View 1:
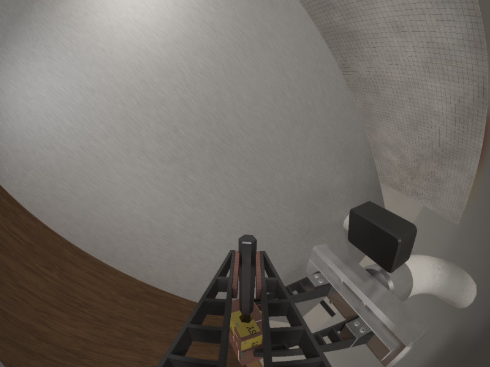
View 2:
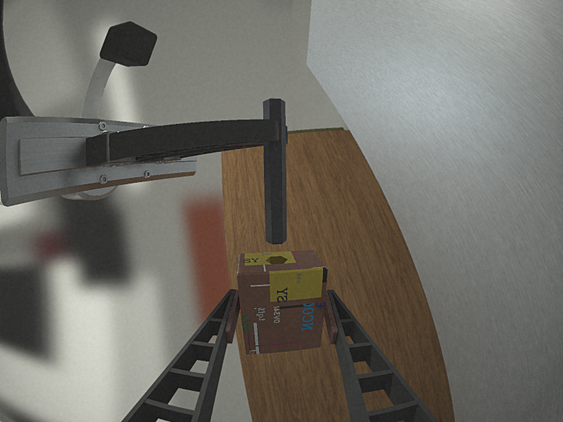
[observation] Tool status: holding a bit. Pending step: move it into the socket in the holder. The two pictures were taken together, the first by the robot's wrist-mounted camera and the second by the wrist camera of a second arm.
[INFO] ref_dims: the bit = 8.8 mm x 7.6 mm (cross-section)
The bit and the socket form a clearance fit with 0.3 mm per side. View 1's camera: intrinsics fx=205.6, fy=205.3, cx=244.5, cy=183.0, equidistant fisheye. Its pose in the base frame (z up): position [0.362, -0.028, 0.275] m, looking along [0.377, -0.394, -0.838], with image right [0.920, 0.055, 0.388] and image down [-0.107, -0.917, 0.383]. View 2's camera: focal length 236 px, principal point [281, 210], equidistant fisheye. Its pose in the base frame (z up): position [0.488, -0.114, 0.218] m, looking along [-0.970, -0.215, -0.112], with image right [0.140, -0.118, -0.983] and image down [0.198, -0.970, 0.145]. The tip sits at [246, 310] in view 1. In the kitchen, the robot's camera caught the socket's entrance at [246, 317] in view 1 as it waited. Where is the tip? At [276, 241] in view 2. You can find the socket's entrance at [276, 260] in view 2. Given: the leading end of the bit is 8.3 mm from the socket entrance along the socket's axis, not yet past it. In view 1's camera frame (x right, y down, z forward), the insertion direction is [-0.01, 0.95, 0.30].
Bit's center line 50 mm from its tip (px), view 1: [247, 250]
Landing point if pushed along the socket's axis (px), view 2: [276, 260]
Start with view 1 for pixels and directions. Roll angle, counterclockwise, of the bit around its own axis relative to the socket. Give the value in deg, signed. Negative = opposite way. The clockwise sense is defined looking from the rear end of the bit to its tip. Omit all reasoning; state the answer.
0
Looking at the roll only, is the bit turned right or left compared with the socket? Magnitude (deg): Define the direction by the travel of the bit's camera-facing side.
0 deg
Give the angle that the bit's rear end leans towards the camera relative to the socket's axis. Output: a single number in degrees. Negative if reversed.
0
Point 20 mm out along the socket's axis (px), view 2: [275, 213]
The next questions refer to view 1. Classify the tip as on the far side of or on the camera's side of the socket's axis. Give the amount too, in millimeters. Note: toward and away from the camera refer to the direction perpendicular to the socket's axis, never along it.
0 mm
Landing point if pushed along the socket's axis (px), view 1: [246, 317]
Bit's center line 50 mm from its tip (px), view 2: [274, 117]
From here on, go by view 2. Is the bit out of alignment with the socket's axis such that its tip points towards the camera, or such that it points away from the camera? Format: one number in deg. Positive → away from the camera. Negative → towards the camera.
0
